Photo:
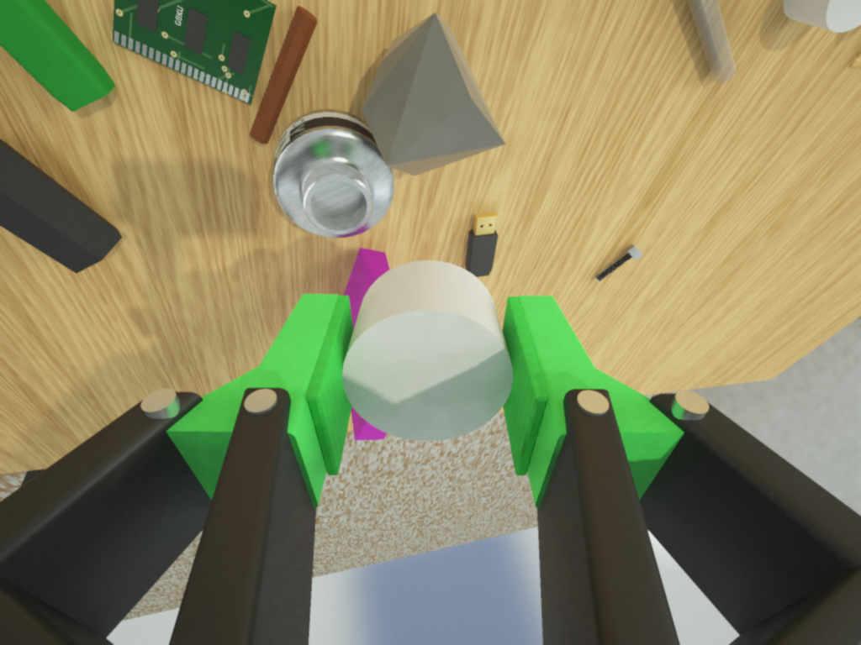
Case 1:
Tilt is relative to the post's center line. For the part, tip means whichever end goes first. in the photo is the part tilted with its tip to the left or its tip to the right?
right
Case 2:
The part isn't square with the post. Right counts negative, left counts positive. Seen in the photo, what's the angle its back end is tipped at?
11°
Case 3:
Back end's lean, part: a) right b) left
b
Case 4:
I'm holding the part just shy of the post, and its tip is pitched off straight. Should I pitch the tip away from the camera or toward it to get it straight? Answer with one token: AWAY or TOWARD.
TOWARD
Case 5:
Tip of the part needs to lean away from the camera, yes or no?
No
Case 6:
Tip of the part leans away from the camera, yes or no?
Yes
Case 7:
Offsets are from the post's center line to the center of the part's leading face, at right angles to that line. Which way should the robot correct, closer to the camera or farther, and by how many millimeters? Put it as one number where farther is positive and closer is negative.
+15.8 mm
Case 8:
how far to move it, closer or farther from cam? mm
farther, 15.8 mm
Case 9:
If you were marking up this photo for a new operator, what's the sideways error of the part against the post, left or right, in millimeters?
Right, 19.8 mm
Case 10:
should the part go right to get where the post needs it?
no
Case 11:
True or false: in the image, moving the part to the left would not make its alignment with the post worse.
True
